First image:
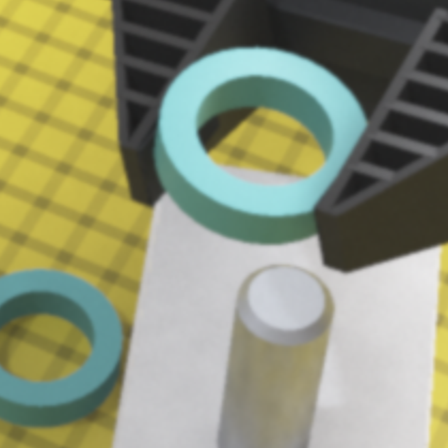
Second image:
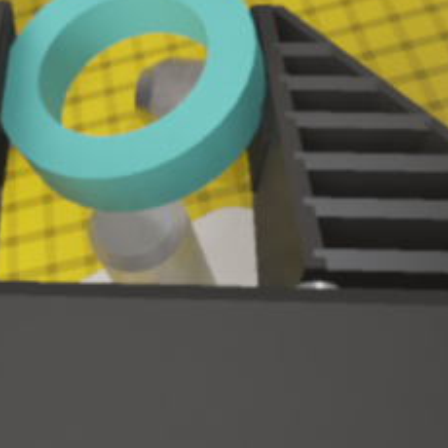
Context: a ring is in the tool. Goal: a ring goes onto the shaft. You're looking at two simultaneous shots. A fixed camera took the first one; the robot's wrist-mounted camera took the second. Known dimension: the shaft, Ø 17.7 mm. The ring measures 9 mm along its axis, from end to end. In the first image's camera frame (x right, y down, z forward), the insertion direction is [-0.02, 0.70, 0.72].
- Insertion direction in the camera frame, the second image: [0.27, 0.62, 0.74]
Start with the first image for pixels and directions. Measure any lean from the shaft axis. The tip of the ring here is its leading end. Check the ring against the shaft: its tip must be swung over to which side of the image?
Right
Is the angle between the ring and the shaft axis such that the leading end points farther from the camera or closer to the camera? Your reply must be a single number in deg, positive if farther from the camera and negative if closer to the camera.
1
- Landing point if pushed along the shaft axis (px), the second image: [187, 211]
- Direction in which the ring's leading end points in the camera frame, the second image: [0.33, 0.61, 0.72]
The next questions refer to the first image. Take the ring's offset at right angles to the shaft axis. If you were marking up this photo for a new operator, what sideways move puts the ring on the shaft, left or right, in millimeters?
Right, 8.6 mm
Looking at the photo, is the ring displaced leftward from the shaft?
Yes
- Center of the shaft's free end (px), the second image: [133, 218]
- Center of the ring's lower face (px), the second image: [140, 98]
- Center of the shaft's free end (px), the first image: [286, 297]
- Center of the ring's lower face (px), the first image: [257, 160]
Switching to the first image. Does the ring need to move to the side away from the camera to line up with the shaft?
No
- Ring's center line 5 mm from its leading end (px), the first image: [261, 143]
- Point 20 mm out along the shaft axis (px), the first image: [297, 230]
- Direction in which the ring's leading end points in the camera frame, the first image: [-0.07, 0.67, 0.74]
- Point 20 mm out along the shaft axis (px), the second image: [101, 157]
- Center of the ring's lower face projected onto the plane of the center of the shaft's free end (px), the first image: [241, 274]
